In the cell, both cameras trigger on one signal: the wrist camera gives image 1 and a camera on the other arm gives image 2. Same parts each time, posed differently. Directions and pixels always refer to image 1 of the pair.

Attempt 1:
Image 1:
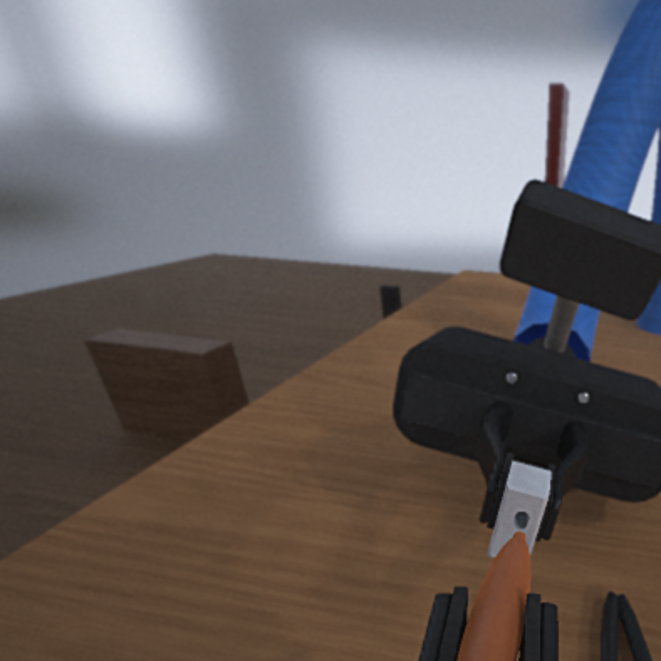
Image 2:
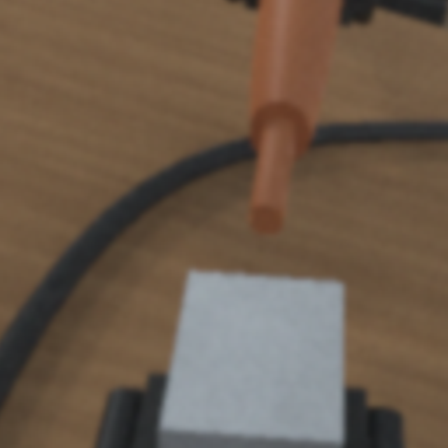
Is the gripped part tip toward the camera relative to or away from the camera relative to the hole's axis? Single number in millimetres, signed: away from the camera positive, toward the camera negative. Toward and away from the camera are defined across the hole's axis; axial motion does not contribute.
-2.8

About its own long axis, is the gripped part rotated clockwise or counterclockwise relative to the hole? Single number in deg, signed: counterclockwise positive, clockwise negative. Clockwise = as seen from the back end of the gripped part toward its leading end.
0.1

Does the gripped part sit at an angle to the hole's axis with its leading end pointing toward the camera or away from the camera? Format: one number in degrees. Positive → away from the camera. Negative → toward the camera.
14.5

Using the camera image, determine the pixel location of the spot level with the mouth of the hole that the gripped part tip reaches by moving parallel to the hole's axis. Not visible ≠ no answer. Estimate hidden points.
(523, 512)

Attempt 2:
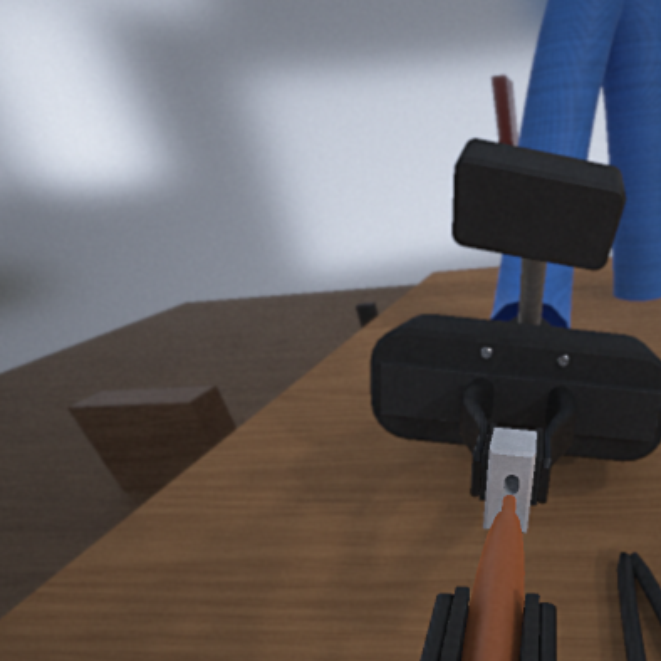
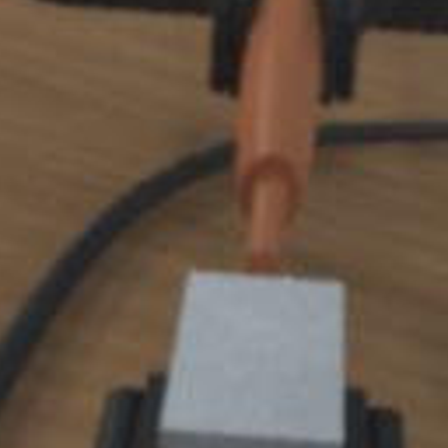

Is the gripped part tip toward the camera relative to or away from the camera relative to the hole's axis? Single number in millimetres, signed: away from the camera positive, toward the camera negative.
0.0

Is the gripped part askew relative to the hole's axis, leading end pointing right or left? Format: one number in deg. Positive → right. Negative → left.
0.0

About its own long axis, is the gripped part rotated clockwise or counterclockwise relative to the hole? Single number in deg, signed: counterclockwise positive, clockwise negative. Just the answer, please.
0.0

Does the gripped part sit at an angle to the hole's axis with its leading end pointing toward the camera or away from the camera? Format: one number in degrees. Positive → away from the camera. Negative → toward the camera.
0.0

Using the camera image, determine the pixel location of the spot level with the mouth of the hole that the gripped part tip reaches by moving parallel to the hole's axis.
(511, 484)

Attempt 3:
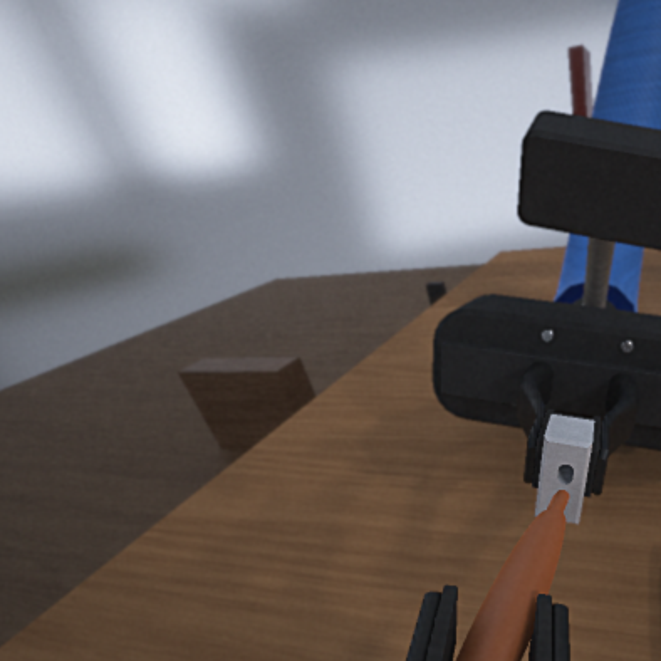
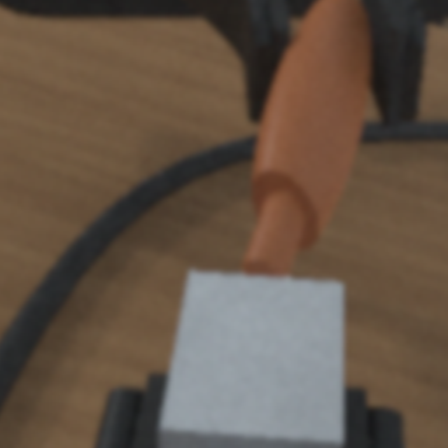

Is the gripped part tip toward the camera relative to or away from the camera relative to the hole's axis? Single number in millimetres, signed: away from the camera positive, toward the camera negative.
1.2

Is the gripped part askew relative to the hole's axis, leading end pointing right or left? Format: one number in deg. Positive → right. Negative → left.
8.6

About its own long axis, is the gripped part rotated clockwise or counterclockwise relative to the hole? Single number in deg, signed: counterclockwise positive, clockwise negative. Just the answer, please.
-27.3

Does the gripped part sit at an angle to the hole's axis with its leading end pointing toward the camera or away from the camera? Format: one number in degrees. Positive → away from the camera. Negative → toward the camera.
-3.8

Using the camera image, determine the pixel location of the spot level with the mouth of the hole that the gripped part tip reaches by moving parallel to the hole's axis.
(564, 478)

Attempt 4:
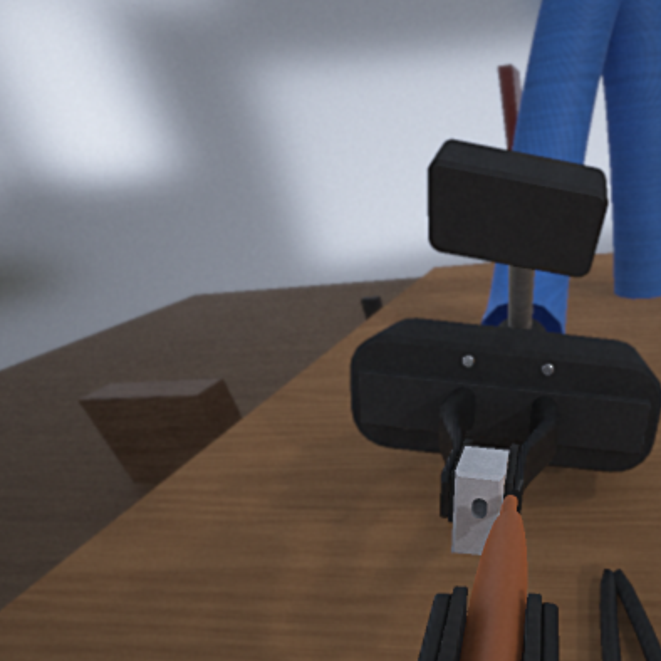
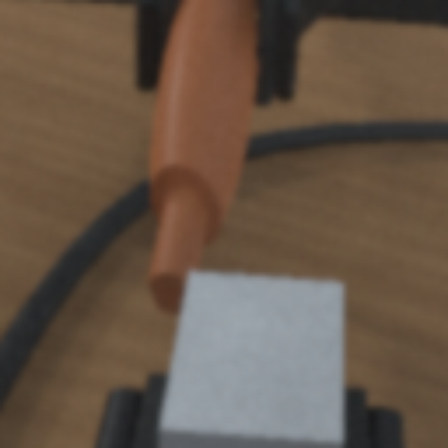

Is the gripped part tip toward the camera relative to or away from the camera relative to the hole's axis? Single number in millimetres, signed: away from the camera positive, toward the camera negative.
-4.8

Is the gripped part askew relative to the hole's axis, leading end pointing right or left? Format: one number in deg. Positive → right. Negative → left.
-0.8

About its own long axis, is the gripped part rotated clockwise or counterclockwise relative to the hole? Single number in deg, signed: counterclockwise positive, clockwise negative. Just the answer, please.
-17.5

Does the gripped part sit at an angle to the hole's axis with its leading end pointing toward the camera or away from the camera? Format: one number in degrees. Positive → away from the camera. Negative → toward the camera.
1.1

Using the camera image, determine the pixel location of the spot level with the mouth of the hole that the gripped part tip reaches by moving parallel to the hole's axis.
(509, 499)

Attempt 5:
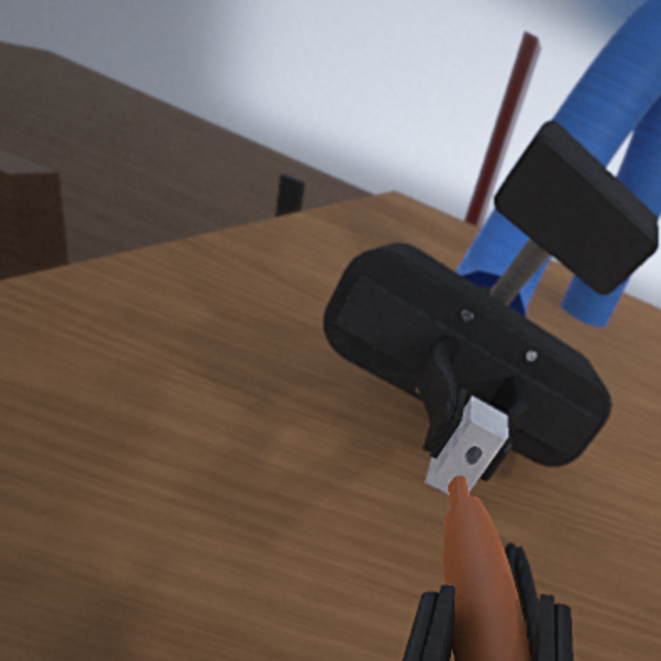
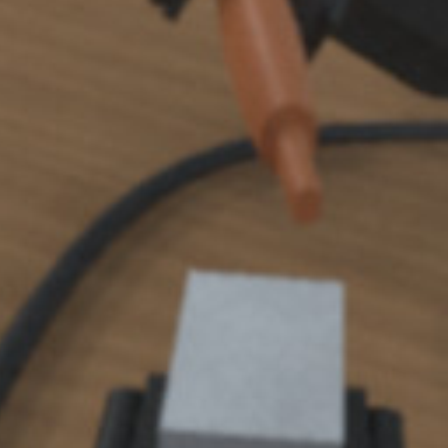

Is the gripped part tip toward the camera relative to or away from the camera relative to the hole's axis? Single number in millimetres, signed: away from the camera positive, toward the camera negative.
-2.3

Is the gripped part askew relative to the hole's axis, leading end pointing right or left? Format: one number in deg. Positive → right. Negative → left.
-12.0

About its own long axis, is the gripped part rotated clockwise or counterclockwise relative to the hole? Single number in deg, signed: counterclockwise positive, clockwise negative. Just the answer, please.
-3.4

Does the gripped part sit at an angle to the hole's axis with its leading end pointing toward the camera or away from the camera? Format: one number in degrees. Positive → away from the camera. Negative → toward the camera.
-5.3

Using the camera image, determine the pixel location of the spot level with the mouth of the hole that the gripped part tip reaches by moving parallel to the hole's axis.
(461, 447)
